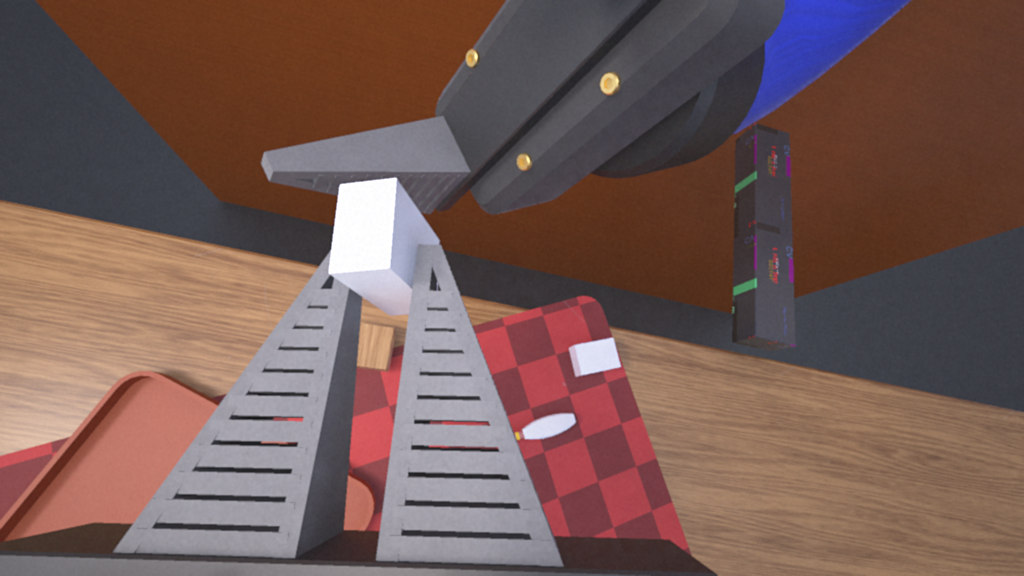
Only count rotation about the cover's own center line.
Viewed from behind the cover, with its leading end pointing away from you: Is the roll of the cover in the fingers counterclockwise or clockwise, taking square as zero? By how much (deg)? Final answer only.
Counterclockwise, 8 degrees
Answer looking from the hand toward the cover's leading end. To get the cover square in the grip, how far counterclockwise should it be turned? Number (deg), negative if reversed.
-8
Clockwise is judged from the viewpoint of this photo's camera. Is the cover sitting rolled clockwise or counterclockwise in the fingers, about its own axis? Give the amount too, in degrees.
Counterclockwise, 8 degrees
